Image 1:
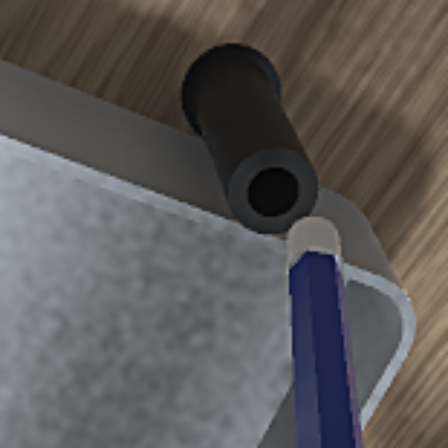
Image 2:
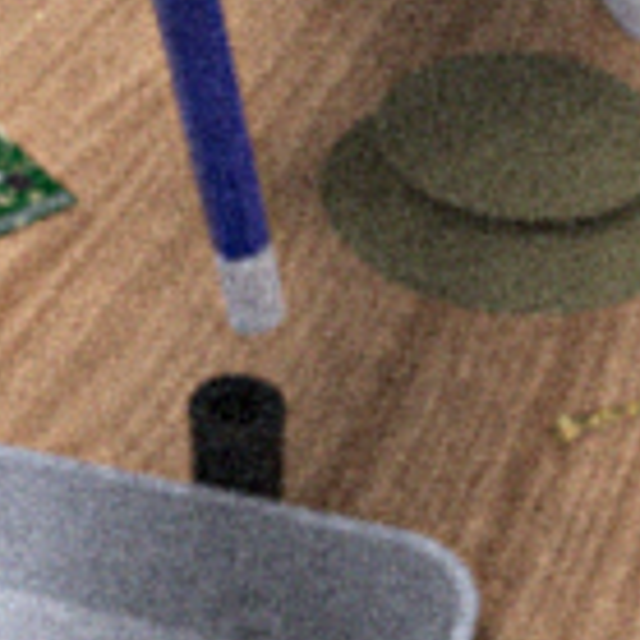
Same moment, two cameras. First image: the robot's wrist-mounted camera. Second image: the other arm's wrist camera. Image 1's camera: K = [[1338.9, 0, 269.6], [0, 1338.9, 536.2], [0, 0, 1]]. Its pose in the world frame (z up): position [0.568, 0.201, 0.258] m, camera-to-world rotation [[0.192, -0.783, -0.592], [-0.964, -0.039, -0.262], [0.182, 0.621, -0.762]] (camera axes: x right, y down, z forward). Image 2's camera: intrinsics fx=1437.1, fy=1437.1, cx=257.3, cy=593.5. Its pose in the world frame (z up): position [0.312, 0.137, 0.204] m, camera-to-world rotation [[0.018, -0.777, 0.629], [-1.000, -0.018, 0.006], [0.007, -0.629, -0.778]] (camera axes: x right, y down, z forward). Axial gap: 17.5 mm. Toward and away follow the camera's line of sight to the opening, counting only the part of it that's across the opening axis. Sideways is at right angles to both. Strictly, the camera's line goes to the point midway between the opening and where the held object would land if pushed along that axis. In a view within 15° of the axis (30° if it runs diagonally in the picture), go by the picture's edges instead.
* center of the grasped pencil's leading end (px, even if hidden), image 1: (312, 238)
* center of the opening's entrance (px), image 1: (273, 192)
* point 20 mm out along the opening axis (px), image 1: (296, 245)
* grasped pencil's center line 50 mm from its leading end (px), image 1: (325, 392)
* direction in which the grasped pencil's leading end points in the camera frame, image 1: [-0.01, -0.59, 0.81]
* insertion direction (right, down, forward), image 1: [-0.18, -0.62, 0.76]
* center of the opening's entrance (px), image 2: (236, 406)
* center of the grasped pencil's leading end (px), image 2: (257, 320)
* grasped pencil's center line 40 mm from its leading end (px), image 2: (203, 76)
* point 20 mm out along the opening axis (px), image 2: (235, 307)
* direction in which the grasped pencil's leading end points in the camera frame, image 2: [0.17, 0.64, 0.75]
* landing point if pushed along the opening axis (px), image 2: (257, 405)
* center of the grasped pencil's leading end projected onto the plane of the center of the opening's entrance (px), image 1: (291, 193)
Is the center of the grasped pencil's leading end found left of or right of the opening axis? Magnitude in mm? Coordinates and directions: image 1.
right, 2.9 mm
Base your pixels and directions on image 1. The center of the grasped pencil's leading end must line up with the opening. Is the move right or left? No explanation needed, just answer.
left
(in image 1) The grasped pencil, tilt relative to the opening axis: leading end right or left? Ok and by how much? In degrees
right, 8.0°
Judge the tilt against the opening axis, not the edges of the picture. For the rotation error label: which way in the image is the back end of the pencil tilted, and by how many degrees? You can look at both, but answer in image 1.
Left, 8.0°
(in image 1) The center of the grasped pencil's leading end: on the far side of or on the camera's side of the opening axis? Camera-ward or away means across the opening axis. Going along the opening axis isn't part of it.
far side
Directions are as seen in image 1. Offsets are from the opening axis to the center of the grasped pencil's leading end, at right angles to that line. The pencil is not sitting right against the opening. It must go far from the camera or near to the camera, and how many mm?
Near to the camera, by 1.6 mm.
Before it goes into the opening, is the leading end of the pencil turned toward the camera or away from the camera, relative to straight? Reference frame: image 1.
away
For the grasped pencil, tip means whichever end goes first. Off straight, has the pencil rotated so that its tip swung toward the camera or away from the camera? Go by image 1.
Away from the camera
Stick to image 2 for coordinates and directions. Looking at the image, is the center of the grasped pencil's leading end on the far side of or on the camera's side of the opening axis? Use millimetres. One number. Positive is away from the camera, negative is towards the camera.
0.2
